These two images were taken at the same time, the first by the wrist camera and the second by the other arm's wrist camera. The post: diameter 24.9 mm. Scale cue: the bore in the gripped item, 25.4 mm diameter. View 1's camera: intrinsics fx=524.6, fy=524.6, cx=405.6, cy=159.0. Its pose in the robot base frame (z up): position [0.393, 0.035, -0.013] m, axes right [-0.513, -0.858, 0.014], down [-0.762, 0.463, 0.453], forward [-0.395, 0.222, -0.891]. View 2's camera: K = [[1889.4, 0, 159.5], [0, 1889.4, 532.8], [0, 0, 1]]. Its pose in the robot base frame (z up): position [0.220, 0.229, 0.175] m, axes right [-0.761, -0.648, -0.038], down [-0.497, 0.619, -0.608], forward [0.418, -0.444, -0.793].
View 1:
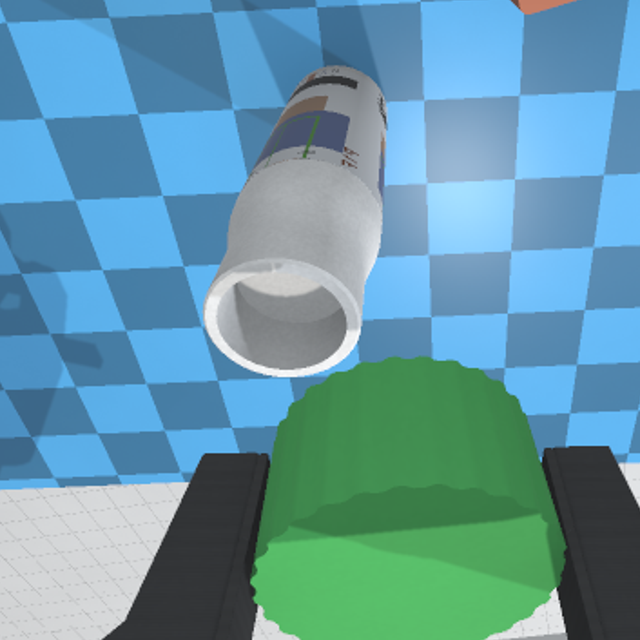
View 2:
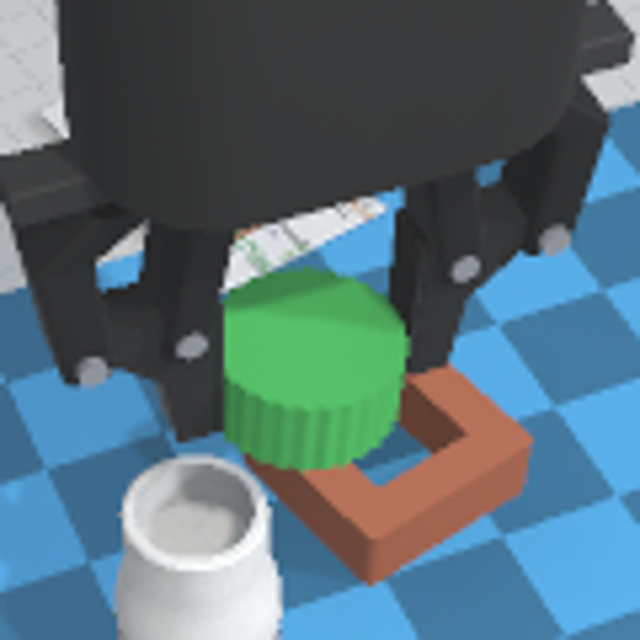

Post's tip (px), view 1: (282, 323)
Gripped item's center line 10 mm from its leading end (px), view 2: (306, 354)
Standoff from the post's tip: 21 mm
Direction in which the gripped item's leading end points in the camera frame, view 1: [-0.07, -0.45, 0.89]
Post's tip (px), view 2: (194, 510)
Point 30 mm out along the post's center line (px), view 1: (226, 530)
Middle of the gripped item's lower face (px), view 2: (302, 398)
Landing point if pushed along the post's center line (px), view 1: (402, 323)
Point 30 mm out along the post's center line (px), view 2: (190, 391)
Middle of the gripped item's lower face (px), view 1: (403, 448)
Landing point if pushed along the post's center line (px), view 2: (299, 480)
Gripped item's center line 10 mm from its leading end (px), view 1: (409, 537)

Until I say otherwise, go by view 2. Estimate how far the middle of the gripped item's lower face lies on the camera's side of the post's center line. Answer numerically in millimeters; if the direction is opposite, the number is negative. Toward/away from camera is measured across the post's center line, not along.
-6

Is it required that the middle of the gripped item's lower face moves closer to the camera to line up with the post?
Yes
